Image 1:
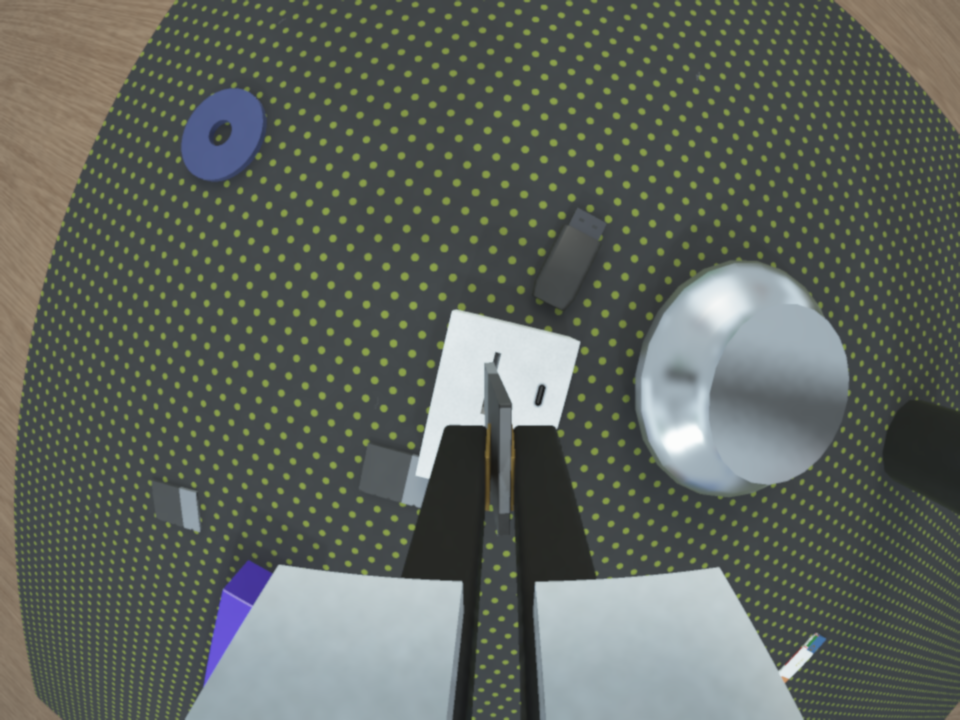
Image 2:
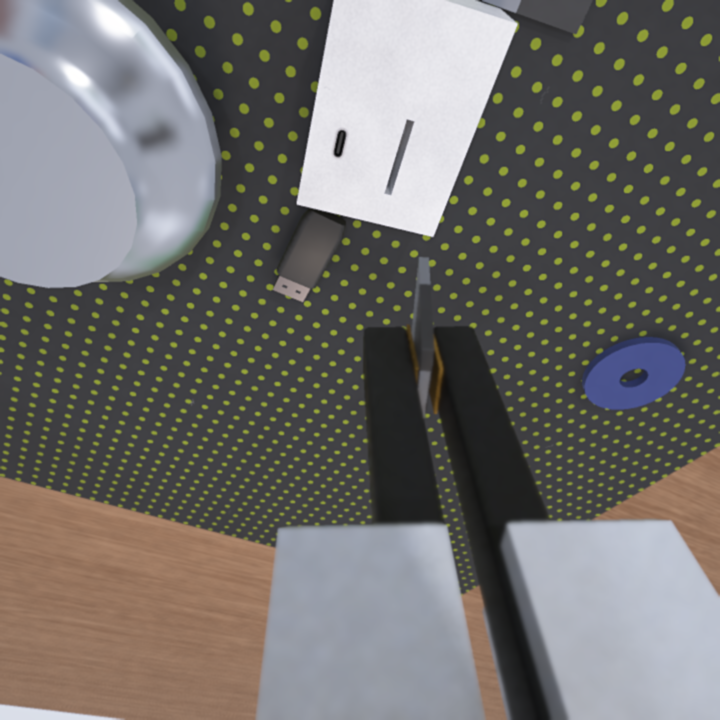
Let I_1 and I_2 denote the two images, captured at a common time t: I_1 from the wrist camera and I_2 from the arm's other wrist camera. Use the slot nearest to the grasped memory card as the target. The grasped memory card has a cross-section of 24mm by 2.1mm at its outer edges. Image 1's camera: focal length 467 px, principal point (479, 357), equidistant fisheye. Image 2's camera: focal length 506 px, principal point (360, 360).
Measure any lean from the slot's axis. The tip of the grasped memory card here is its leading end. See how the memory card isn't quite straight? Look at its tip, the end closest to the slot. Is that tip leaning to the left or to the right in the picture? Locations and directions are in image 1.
Left

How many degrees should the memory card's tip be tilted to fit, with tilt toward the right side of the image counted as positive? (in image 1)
4°

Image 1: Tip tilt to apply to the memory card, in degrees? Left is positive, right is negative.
-4°

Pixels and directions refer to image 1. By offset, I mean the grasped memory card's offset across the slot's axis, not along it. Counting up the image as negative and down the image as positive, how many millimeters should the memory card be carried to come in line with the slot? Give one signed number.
+5.6 mm

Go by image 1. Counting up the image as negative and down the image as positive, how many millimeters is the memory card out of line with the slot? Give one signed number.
-5.6 mm

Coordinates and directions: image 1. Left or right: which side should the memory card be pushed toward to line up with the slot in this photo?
right

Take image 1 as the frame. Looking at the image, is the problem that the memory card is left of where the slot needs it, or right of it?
It's left of it.

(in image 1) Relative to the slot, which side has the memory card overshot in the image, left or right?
Left

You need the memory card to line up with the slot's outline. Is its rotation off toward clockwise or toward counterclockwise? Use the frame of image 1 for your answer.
It's off toward counterclockwise.

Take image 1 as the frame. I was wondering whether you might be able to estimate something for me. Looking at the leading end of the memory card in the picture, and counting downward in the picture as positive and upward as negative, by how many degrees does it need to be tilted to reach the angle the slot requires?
+4°

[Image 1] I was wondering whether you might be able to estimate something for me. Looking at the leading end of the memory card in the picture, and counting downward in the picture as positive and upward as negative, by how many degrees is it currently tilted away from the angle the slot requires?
-4°
